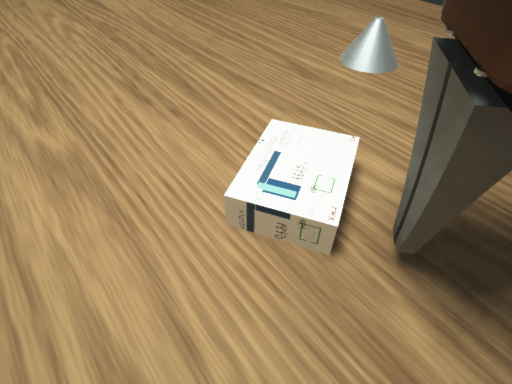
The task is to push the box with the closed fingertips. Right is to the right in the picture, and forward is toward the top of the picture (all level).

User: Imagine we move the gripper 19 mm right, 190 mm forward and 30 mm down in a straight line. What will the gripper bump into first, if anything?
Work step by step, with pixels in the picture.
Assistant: Path of the gripper's tip: [401, 243] to [349, 109]
Height above the table: 8 mm to -22 mm
After 51 mm, a finger hits the table at [375, 189].
Answer: The table
